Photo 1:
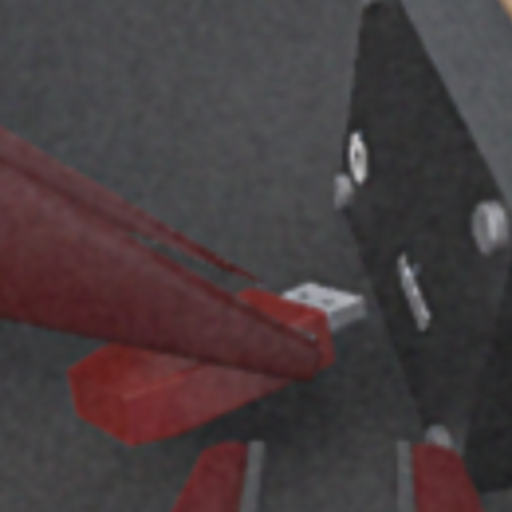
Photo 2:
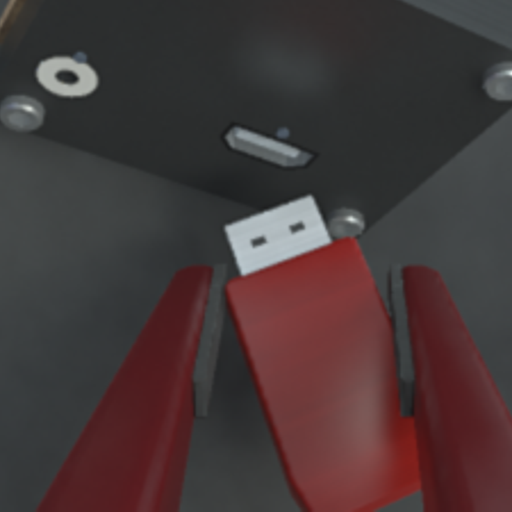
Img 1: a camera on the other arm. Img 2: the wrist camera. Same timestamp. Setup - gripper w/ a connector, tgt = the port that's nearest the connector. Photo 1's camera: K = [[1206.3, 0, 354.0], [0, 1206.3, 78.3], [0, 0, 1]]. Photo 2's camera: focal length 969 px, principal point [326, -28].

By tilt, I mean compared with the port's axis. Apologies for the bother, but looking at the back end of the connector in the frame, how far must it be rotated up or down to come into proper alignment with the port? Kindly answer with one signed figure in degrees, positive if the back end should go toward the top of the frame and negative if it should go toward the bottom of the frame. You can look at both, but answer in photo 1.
+13°
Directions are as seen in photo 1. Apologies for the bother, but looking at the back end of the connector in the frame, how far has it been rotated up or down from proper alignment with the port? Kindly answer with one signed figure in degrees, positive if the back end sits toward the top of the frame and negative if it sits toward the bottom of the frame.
-13°
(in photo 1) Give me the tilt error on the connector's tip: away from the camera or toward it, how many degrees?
Away from the camera, 20°
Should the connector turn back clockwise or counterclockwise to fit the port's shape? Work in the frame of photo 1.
clockwise
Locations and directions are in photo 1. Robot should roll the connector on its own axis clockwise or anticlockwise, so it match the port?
clockwise
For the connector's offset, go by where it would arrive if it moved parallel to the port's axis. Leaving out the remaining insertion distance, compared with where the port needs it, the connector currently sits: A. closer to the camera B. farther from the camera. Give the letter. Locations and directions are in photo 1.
A
